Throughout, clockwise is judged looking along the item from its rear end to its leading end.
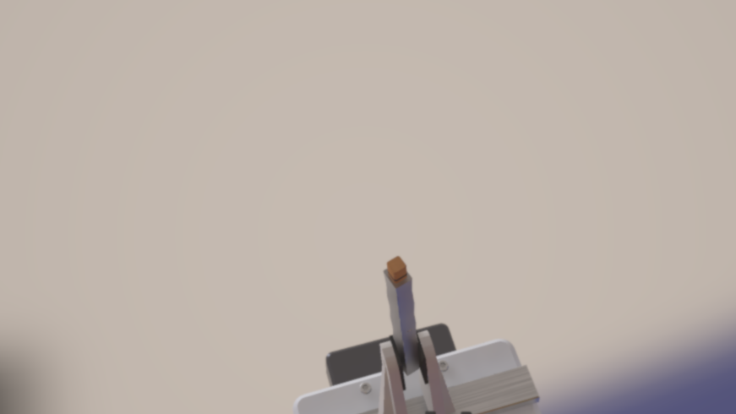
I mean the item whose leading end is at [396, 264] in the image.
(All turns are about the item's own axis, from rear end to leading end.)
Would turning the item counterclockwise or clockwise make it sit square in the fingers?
counterclockwise
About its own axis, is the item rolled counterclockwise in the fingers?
no
